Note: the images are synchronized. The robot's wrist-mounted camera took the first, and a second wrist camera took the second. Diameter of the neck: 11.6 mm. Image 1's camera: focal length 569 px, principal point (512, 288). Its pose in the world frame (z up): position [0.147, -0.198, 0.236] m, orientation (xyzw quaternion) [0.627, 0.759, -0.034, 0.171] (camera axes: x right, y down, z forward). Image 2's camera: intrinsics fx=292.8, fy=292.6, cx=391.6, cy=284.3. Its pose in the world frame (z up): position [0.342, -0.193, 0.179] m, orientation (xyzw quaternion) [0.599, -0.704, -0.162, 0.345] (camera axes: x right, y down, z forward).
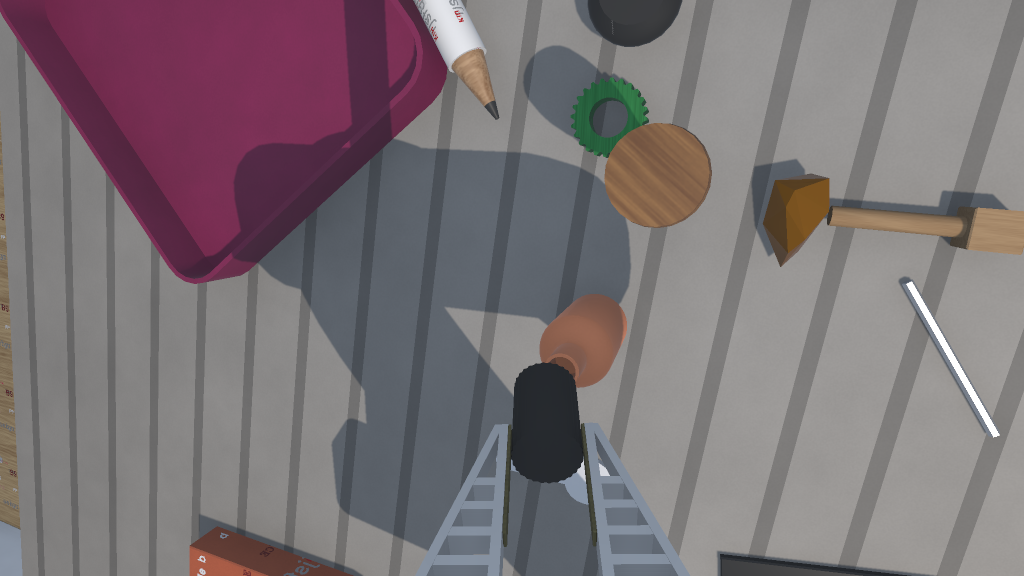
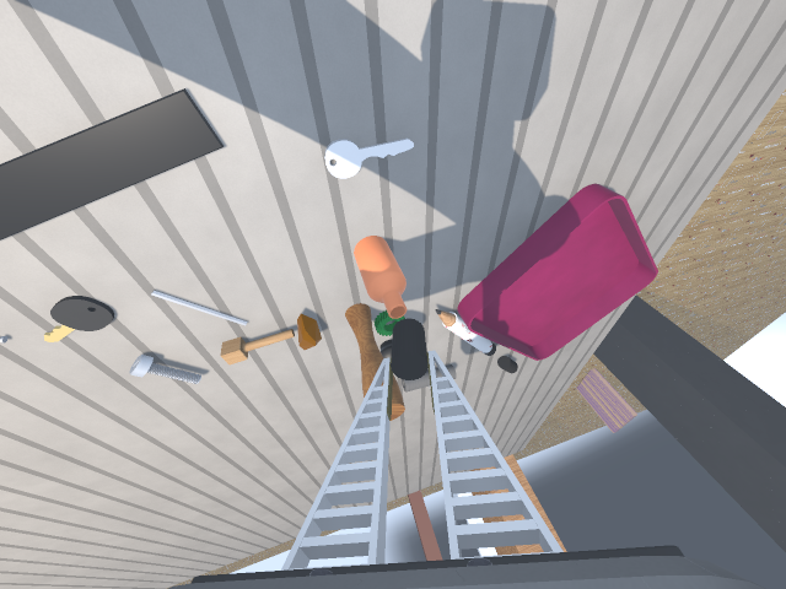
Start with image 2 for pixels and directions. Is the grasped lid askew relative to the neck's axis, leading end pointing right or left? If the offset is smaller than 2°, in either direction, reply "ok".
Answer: Right
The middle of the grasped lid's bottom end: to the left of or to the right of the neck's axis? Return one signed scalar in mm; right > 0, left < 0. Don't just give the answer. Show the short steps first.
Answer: Leading end at (408, 331), neck at (397, 312)
Gap along the axis ≈ 16.0 mm
Pushed straight on, it lands at (399, 311)
Its miss has a component of 1.9 px right
Scale that way ≈ 1.66 px/mm
Offset = 1.9 / 1.66 = 1.1 mm
Answer: 1.1
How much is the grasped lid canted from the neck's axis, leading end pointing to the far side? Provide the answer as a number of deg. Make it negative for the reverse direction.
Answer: 20
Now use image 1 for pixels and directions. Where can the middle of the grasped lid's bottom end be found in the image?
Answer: (545, 387)
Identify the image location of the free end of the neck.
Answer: (560, 371)
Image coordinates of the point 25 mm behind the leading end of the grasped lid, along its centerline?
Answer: (546, 449)
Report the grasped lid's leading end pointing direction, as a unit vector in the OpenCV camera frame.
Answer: [0.03, -0.47, 0.88]
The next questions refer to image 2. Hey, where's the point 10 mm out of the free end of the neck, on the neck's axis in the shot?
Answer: (403, 324)
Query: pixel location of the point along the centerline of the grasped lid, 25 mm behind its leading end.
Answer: (409, 362)
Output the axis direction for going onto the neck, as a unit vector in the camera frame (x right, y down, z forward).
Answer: [-0.29, -0.64, 0.71]
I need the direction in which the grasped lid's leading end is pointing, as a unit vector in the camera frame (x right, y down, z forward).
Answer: [0.03, -0.47, 0.88]
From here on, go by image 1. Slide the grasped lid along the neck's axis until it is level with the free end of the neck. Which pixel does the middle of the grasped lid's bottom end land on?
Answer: (557, 371)
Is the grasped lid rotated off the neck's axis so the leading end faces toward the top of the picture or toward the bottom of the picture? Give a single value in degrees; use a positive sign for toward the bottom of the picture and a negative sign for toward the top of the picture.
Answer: -18
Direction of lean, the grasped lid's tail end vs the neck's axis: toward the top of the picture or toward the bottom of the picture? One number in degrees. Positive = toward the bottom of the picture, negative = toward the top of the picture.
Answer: 18
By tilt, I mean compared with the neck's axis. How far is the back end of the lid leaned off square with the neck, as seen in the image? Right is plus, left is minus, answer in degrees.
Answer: 15°
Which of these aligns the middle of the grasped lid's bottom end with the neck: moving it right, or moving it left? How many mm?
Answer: Right, 1.1 mm
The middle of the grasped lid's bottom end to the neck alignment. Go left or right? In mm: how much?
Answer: Right, 1.1 mm
